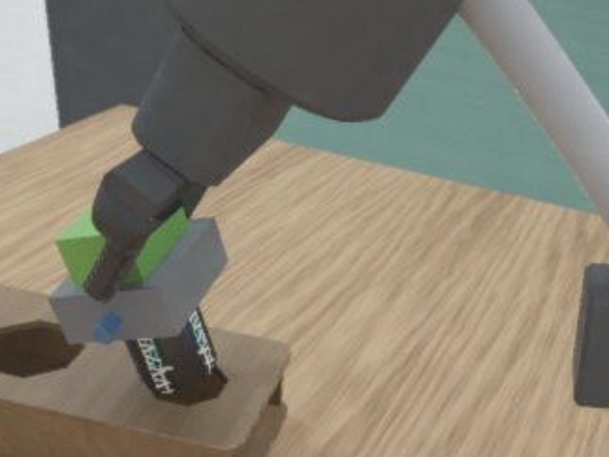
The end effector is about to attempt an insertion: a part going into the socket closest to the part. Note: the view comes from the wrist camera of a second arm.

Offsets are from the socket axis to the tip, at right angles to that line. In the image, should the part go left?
No
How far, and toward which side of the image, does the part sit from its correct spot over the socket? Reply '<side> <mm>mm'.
left 2.4mm
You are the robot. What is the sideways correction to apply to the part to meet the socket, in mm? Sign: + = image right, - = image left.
+2.4 mm
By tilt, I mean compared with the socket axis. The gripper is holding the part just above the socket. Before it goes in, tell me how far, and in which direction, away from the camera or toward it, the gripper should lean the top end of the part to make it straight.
4 degrees, toward the camera
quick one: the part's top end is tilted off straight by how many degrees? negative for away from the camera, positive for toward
-4°
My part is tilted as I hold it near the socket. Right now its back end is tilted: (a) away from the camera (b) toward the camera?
a
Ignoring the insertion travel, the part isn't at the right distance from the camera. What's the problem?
It's too close to the camera.
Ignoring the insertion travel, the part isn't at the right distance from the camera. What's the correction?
Move it farther from the camera.
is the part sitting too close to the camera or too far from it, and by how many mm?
too close to the camera, 4.8 mm
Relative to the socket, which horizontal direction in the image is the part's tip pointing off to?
Right
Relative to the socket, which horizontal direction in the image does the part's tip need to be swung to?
Left
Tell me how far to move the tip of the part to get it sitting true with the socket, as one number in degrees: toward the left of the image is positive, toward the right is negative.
17°
